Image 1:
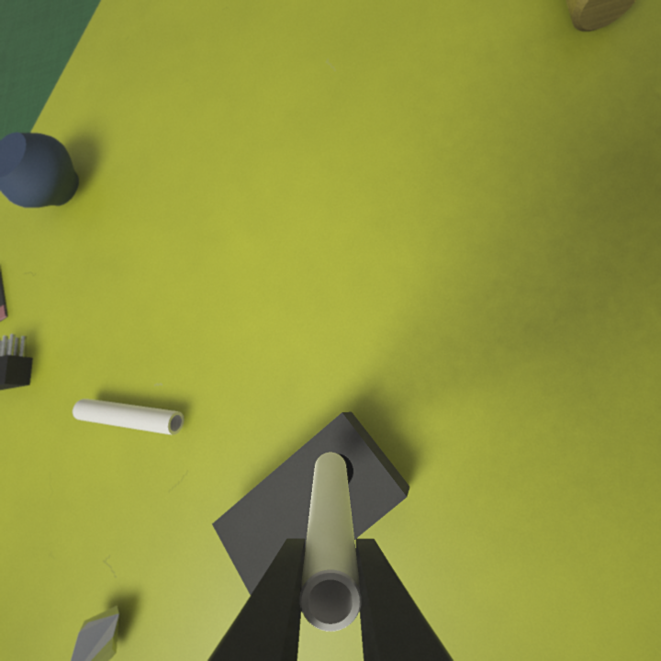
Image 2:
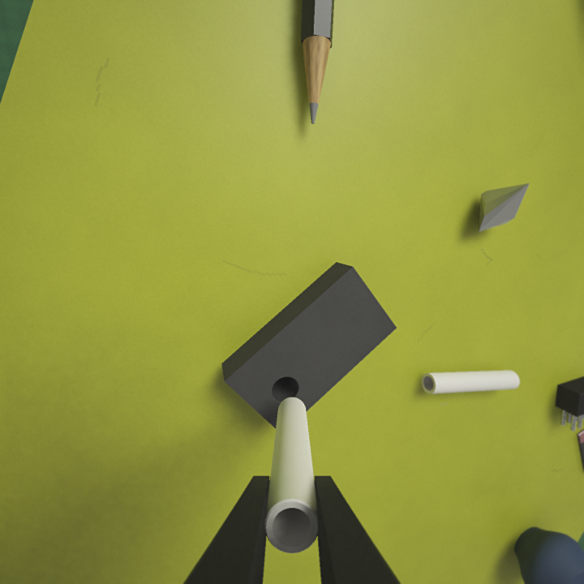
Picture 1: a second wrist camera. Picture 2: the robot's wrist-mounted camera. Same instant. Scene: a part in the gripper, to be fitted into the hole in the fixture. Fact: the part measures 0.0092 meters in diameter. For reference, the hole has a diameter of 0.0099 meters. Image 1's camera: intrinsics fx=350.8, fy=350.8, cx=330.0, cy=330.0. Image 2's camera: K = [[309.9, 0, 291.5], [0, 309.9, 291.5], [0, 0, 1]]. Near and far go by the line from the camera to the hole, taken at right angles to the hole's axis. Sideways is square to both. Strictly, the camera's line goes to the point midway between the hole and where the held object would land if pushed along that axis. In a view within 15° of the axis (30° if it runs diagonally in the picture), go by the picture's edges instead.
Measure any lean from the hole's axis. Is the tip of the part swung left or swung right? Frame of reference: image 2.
It's swung right.
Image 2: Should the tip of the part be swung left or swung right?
It should be swung left.
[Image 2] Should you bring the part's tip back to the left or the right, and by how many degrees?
The left, 9°
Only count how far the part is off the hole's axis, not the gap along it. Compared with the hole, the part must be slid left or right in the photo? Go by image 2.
Right
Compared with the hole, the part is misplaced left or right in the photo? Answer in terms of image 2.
Left
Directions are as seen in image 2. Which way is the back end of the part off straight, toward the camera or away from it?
Toward the camera, by 18°.
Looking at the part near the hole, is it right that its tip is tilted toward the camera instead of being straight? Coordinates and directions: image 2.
No
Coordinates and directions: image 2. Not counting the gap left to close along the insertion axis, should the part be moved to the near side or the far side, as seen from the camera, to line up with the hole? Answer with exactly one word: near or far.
near
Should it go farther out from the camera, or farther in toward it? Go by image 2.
Farther in toward the camera, 1.9 mm.
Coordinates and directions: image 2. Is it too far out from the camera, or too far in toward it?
Too far out from the camera, 1.9 mm.
